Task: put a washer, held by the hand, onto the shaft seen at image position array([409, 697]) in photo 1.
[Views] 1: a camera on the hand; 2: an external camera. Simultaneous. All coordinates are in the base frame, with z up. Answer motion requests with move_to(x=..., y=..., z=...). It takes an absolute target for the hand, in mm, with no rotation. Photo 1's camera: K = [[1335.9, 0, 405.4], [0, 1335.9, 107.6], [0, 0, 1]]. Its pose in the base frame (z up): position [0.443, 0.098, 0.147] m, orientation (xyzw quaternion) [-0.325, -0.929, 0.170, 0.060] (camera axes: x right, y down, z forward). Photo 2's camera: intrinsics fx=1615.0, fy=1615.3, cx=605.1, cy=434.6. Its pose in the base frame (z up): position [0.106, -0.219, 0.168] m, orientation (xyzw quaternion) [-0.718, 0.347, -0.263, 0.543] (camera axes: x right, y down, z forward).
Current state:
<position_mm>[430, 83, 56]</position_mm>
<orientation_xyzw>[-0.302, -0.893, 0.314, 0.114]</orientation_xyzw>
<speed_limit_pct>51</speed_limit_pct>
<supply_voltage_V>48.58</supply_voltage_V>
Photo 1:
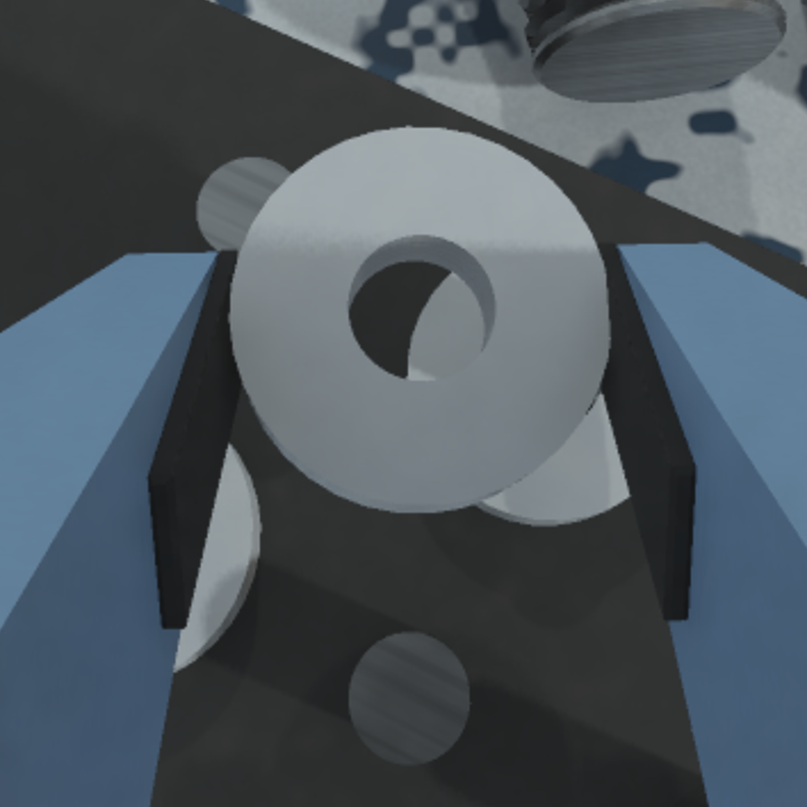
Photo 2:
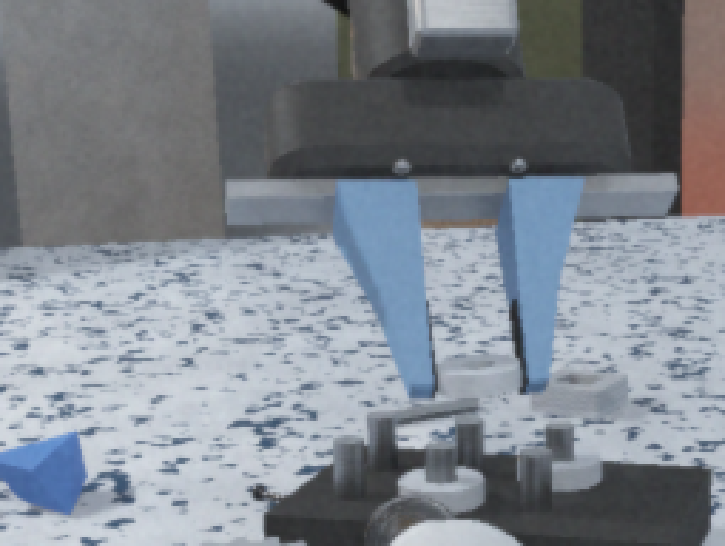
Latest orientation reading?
[-0.302, -0.893, 0.314, 0.114]
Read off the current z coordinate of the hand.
56
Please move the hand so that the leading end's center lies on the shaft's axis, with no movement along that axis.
move_to(x=445, y=101, z=56)
